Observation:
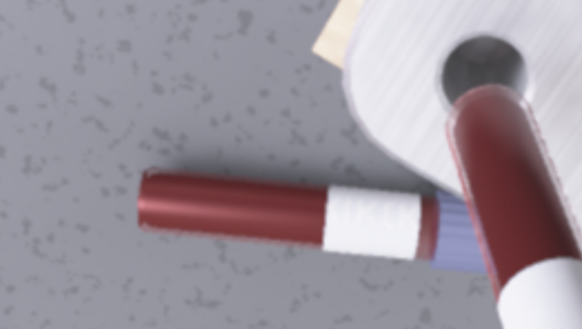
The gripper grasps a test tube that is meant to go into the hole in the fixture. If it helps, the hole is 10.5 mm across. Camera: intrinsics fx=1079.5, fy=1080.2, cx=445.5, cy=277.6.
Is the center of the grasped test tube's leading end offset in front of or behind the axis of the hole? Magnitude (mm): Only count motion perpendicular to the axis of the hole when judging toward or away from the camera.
0.0 mm
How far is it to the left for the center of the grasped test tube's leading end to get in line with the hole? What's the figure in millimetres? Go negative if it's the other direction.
0.1
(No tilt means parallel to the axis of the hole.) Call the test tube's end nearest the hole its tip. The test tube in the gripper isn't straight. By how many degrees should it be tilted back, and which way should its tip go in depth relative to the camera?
18.1°, tip away from the camera
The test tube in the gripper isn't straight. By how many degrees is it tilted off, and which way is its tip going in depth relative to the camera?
18.1°, tip toward the camera
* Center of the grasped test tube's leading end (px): [486, 118]
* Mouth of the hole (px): [484, 80]
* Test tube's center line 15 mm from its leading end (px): [519, 210]
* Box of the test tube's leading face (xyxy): [447, 85, 525, 150]
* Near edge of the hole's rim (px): [483, 37]
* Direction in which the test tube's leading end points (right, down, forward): [-0.19, -0.70, 0.68]
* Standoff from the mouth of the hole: 13.1 mm
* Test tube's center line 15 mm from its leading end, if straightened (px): [488, 172]
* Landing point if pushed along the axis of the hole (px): [486, 80]
